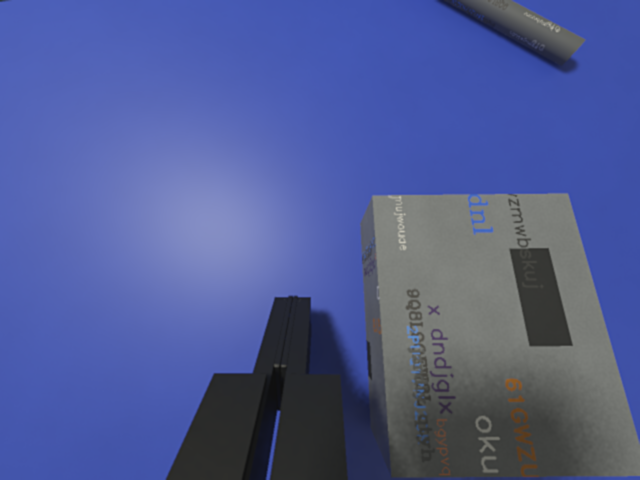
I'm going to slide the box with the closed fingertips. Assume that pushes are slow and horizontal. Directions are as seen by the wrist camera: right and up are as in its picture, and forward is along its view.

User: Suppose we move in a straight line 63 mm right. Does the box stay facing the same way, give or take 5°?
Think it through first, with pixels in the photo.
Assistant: The push goes from [294, 314] to [421, 314].
In the photo, it goes mostly right.
The center of mass is at [465, 315]. Projected to the push's height, it's at [457, 315].
The push's line passes through the center of mass.
Pushing right, through the center of mass, slides it with almost no turn.
Answer: Yes.
